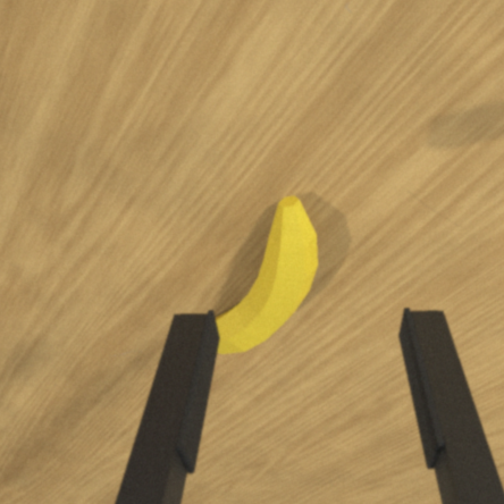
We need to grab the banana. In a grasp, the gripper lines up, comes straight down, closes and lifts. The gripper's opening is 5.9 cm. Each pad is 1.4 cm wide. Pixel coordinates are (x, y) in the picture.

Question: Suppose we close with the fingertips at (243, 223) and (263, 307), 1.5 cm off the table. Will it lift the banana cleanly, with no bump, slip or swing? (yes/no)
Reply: no
